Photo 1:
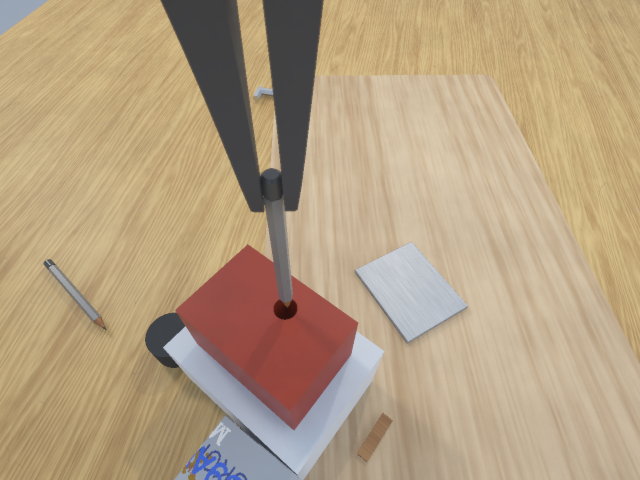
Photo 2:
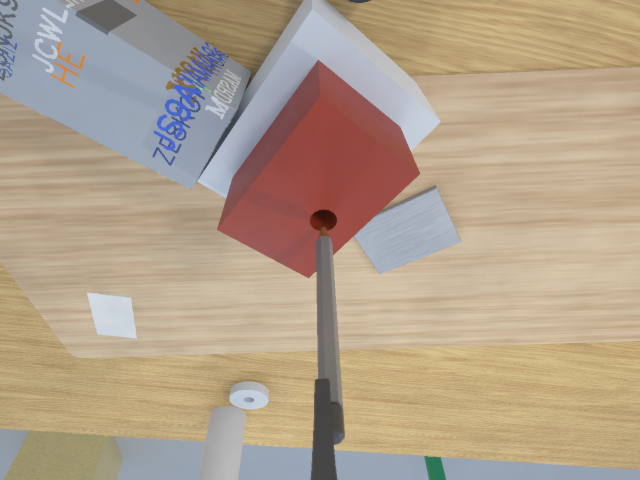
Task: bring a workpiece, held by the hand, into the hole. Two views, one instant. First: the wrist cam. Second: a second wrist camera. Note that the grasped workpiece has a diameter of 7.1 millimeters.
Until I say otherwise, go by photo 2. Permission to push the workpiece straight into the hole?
Yes. It's lined up and straight, so slide it straight in.
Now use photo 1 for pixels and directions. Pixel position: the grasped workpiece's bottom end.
[287, 307]
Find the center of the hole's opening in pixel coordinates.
[285, 308]
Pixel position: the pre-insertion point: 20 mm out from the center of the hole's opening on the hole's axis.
[282, 289]
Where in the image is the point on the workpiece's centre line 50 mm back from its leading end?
[280, 251]
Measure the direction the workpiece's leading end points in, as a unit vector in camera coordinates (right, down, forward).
[-0.01, 0.59, 0.81]
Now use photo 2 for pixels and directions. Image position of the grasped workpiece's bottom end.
[323, 224]
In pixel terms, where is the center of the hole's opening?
[323, 220]
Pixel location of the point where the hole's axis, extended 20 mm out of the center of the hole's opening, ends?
[324, 250]
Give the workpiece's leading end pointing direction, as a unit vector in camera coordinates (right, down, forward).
[-0.01, -0.64, 0.77]
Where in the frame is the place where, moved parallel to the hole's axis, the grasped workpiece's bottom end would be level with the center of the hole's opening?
[323, 222]
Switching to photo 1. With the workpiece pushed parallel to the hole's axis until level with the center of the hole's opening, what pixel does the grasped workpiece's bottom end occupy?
[287, 308]
